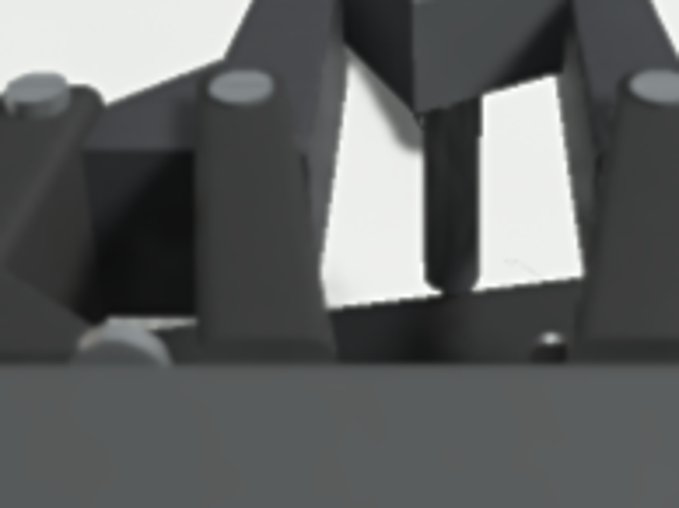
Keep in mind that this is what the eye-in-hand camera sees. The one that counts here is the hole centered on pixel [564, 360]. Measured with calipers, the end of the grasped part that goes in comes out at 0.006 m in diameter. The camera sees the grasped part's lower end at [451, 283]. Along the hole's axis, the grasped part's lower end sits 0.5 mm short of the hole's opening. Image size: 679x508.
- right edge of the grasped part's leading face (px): [470, 286]
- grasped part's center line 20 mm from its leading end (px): [451, 118]
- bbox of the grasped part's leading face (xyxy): [433, 272, 470, 295]
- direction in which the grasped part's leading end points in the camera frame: [0.00, 0.90, 0.44]
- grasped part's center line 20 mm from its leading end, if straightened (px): [488, 117]
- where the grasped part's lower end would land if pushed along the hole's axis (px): [450, 287]
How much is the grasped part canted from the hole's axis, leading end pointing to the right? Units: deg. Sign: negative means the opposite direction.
9.8
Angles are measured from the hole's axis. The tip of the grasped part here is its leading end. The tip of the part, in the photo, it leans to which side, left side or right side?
right
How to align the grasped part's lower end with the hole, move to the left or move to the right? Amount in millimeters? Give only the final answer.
12.9 mm right
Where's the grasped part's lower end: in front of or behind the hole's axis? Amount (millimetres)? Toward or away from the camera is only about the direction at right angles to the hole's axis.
6.8 mm behind
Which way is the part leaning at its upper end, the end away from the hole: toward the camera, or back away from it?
Toward the camera
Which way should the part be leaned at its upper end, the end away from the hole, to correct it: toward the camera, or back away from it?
Back away from it
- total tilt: 10.6°
